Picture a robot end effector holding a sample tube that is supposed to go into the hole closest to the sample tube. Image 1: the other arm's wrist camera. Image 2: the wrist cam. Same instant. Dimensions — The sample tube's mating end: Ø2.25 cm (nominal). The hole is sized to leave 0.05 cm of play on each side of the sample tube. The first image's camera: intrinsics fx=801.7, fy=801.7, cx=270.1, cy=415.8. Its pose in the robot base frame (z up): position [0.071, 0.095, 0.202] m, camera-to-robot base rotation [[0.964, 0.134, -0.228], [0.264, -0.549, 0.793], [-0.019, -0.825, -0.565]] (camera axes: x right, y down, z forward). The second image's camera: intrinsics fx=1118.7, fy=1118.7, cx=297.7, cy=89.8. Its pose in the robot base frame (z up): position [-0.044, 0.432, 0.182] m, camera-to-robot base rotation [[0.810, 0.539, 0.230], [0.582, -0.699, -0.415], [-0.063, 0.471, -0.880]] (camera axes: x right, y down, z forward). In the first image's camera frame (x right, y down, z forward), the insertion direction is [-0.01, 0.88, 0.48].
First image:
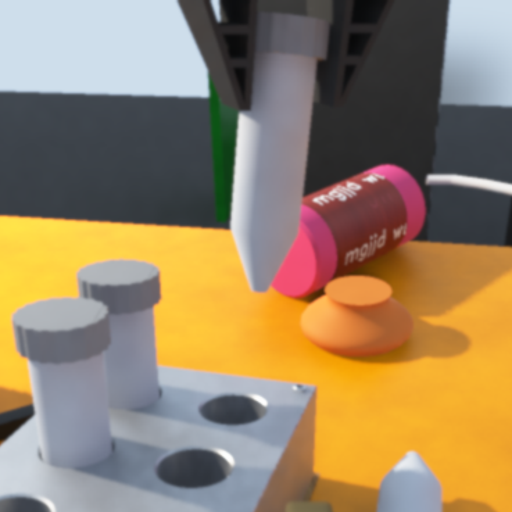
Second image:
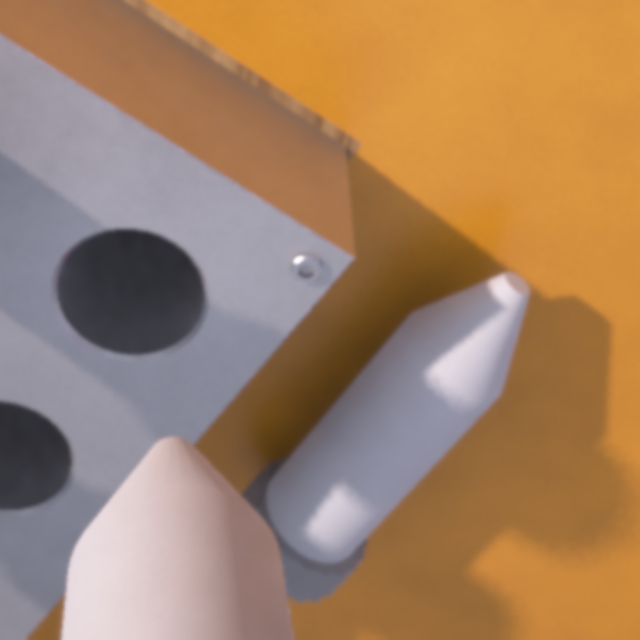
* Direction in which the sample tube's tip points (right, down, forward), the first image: [-0.09, 0.93, 0.37]
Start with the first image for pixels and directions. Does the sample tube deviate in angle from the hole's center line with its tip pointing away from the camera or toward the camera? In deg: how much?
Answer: Toward, 7°
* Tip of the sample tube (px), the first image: [259, 290]
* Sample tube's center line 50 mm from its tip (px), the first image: [273, 136]
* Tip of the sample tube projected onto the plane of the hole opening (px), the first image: [258, 398]
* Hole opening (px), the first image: [233, 408]
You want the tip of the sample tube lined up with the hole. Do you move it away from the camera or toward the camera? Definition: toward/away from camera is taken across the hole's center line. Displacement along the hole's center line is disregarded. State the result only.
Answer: Toward
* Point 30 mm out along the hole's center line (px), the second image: [99, 422]
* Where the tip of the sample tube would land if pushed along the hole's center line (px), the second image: [199, 273]
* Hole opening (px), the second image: [130, 296]
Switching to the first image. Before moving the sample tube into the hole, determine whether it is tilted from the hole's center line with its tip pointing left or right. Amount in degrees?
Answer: Left, 5°
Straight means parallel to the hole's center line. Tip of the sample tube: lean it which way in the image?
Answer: Right
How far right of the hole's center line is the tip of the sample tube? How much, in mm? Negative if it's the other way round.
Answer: 9.2
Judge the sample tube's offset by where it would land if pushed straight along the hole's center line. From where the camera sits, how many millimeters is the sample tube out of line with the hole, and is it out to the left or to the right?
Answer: 9.2 mm, to the right
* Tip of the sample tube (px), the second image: [172, 456]
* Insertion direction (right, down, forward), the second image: [0.00, -0.39, 0.92]
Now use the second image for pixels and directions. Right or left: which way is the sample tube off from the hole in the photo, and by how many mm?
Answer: Right, 10.0 mm
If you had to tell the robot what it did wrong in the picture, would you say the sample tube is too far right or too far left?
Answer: I'd say it's too far right.
